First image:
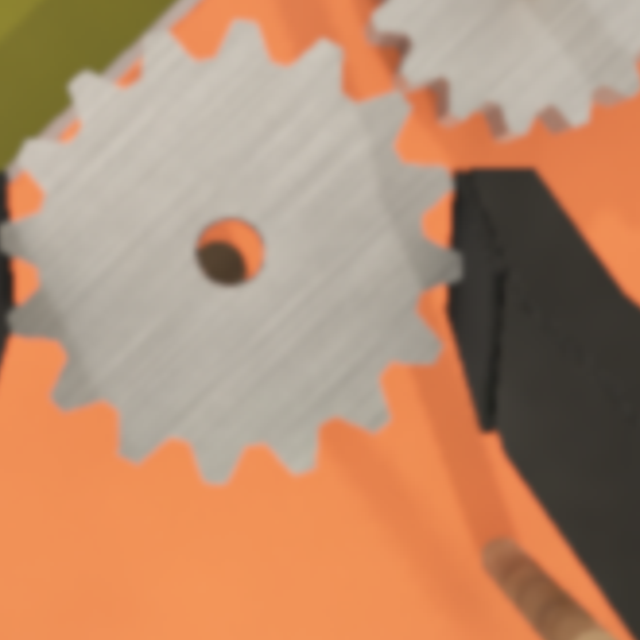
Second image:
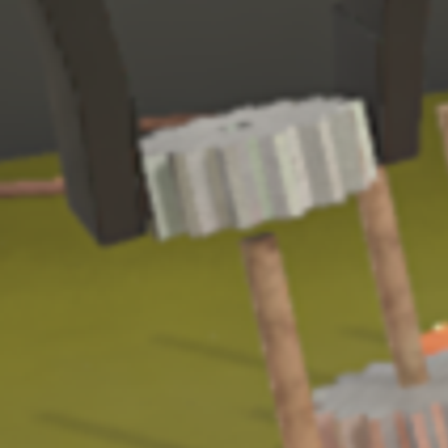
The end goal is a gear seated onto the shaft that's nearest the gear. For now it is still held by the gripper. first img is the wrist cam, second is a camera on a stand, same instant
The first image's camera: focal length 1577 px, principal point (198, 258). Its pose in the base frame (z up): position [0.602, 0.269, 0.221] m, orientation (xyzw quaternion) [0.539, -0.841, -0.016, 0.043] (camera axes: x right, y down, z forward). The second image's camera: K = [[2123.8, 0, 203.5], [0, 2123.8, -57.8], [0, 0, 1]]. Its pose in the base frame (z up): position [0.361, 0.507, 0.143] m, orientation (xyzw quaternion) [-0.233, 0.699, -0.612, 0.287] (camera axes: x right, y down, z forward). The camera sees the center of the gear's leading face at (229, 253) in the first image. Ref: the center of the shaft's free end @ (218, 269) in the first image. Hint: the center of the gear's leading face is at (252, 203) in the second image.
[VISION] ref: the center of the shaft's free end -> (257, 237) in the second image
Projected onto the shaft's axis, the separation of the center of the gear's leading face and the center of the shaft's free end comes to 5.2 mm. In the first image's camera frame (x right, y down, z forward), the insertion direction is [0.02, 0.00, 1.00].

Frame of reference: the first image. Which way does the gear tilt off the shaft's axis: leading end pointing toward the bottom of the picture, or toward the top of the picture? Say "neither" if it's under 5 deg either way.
neither

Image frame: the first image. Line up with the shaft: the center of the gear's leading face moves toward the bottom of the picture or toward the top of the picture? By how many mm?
2 mm down

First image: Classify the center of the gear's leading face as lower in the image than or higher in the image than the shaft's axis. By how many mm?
2 mm higher

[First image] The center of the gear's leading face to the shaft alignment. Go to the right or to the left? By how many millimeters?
1 mm left
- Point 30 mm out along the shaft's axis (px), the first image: (215, 270)
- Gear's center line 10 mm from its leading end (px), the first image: (229, 252)
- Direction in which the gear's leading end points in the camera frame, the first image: [0.02, 0.00, 1.00]
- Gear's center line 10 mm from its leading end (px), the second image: (239, 141)
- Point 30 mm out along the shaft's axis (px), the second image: (216, 52)
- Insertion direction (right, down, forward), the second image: [0.21, 0.98, 0.04]
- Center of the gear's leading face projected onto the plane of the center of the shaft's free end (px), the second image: (259, 234)
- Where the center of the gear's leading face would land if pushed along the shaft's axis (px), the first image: (229, 253)
